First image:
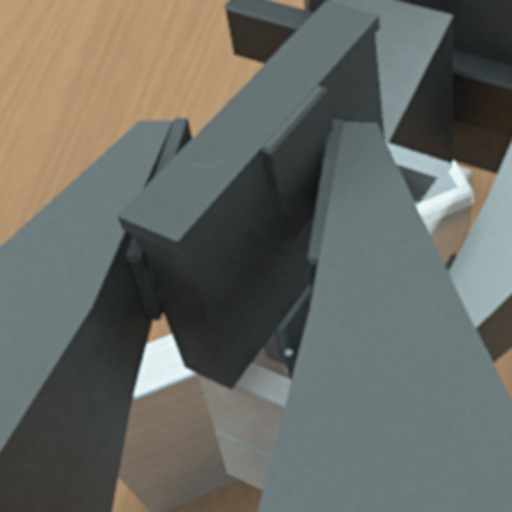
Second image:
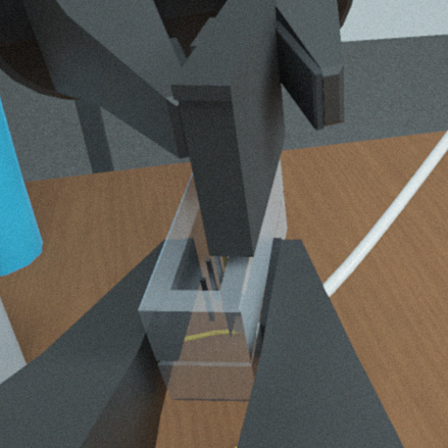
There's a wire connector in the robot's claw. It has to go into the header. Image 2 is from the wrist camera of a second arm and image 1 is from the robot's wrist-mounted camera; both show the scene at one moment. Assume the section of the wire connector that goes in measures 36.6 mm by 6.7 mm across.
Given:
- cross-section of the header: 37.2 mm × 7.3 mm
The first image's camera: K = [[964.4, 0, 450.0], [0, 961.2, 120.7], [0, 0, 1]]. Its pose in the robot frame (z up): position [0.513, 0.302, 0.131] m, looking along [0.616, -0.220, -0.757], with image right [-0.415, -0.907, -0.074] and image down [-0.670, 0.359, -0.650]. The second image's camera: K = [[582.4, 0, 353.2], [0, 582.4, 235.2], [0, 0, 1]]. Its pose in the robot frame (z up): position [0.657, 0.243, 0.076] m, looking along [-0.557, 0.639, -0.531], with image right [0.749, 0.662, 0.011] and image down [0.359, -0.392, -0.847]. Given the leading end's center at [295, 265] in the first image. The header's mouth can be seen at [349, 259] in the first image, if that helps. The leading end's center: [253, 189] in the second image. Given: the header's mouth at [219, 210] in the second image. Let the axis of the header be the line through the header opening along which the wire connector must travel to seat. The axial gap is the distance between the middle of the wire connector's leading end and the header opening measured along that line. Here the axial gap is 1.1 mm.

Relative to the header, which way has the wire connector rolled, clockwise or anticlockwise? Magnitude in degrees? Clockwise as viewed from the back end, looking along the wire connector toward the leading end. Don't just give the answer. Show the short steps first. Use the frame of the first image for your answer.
Across its leading end, its midline runs from [273, 256] to [318, 275]
Matched to the header, that would run from [273, 257] to [318, 274]
So it's rolled about 1° clockwise
Answer: 1° clockwise
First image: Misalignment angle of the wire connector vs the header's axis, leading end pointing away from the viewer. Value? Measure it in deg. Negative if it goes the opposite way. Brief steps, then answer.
If it were straight, the wire connector would be seen about 41° from end-on
It's seen about 39° from end-on
Its back end leans 41 - 39 = 2° toward the viewer, so its leading end points away from the viewer
Answer: 2
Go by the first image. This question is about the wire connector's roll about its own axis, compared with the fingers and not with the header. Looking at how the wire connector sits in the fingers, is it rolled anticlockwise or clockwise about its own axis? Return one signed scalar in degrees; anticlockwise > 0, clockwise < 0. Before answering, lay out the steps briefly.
Across its leading end, its midline runs from [273, 256] to [318, 275]
Square in the fingers, that would run from [269, 265] to [321, 265]
So it's rolled about 26° clockwise
Answer: -26
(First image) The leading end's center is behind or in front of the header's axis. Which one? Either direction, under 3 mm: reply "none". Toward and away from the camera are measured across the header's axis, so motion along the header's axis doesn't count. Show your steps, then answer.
The first image: leading end at [295, 265], header at [349, 259]
The second image: leading end at [253, 189], header at [219, 210]
Let g be the gap along the axis, d the offset away from the first image's camera, and s the offset to the right in the first image
s ≈ -6.8 mm
In the first image it looks 0.0 mm out along the axis: 0.66 g + 0.75 d + 0.03 s = 0.0
In the second image it looks 2.5 mm out along the axis: 0.79 g - 0.58 d - 0.2 s = 2.5
Solving: g = 1.0 mm, d = -0.6 mm
Answer: none
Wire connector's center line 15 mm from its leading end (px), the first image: [278, 186]
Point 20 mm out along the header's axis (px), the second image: [198, 104]
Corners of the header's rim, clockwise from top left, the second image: [219, 149], [257, 150], [219, 290], [169, 290]
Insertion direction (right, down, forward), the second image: [0.00, 0.75, 0.66]
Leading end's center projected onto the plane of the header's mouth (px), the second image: [253, 194]
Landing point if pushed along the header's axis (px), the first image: [296, 271]
